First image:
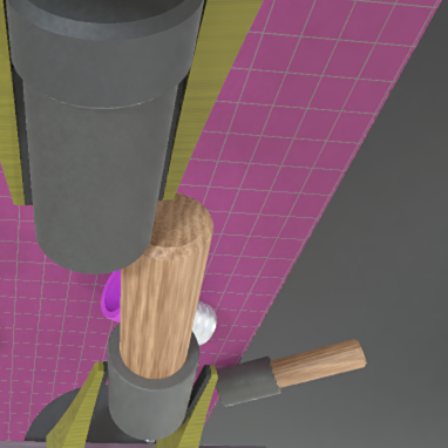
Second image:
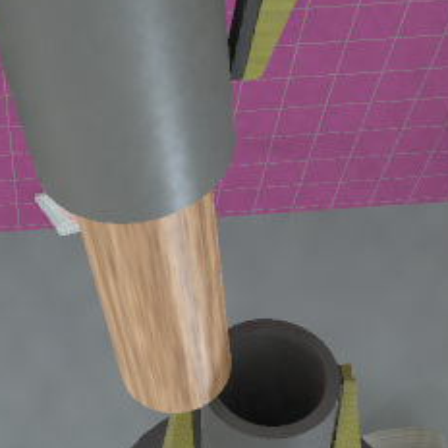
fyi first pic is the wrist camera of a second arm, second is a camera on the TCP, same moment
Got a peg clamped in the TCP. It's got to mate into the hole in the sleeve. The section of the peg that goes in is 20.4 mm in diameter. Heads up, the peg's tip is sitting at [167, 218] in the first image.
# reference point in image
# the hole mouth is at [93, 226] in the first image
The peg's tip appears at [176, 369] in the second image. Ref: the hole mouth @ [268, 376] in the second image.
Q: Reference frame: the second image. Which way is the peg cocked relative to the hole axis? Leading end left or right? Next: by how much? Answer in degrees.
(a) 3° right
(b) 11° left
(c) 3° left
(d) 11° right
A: a
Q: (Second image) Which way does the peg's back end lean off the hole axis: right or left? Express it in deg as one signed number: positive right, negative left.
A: -3
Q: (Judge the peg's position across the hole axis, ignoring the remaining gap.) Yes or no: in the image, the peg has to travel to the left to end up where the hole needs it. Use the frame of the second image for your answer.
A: No
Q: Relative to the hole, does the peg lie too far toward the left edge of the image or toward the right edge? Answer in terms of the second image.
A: It lies too far toward the left edge.
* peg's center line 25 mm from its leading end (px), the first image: [160, 283]
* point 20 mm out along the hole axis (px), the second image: [272, 314]
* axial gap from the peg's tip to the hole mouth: 1 mm
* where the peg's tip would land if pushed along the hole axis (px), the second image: [176, 372]
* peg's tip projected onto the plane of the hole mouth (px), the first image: [168, 215]
